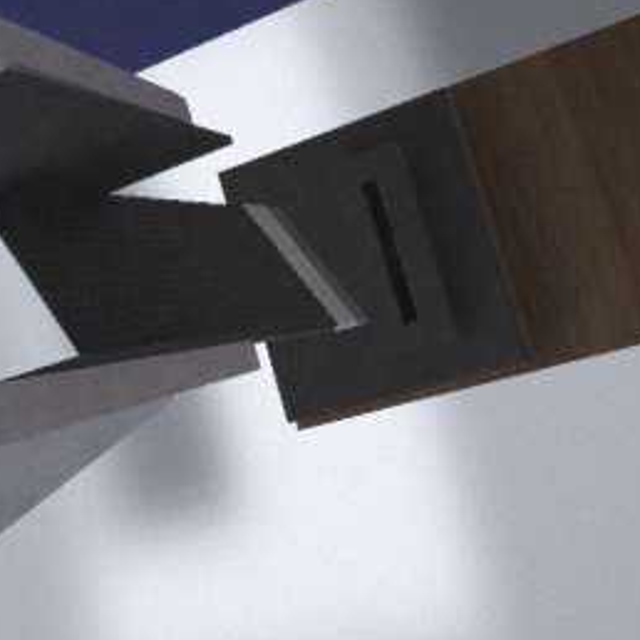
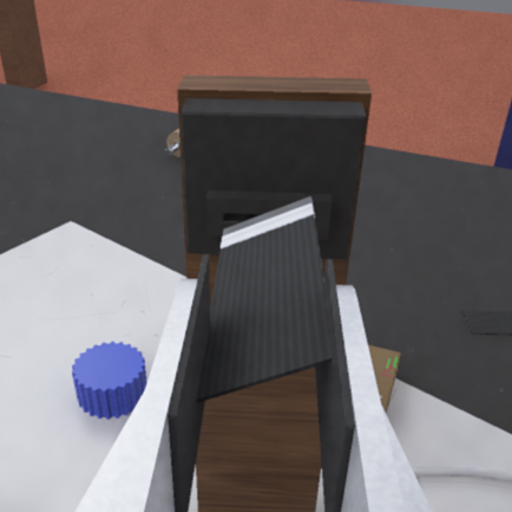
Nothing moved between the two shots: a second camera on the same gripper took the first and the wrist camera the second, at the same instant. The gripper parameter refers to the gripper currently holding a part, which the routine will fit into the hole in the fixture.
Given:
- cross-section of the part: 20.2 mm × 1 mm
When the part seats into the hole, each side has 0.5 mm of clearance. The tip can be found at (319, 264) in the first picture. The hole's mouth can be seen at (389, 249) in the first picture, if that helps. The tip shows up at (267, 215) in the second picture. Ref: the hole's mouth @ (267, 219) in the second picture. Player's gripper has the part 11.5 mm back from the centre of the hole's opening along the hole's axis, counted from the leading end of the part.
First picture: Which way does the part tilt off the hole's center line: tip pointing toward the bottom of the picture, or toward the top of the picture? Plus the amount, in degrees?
Up, 1°

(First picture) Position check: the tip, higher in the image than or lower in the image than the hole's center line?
Lower

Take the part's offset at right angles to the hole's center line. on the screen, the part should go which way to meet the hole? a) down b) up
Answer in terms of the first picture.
b

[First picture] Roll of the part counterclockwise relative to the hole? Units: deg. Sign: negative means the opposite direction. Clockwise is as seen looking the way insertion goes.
24

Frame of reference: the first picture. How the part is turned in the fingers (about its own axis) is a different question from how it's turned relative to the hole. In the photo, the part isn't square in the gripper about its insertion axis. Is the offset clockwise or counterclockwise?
Counterclockwise

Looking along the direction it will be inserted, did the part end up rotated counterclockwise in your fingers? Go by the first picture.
Yes

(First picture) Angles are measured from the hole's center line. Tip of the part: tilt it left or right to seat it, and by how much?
Left by 6°

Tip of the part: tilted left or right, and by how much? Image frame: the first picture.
Right by 6°

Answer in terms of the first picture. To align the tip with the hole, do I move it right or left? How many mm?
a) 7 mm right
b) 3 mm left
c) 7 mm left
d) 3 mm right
a

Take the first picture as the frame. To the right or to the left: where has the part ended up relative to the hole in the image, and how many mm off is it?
To the left, 7 mm

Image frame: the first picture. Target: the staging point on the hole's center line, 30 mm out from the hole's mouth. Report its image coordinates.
(329, 243)

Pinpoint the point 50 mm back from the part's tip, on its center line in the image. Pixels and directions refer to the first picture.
(94, 272)

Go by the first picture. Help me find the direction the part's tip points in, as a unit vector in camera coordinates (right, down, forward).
[0.50, -0.01, 0.87]

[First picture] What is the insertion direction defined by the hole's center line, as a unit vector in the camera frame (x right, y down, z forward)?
[0.40, 0.01, 0.92]

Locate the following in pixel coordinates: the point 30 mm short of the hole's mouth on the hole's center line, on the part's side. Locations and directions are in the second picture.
(264, 292)

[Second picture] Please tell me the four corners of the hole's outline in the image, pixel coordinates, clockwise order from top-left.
(223, 213), (312, 216), (312, 224), (223, 221)

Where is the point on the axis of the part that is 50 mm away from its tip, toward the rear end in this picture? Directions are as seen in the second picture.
(263, 343)

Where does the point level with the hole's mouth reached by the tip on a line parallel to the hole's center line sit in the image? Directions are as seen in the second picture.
(268, 191)

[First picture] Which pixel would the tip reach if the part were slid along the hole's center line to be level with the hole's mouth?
(342, 265)

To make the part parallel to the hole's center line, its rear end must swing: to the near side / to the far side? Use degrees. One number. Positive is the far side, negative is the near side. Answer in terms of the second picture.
7

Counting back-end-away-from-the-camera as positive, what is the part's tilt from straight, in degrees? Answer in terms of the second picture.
-7 degrees
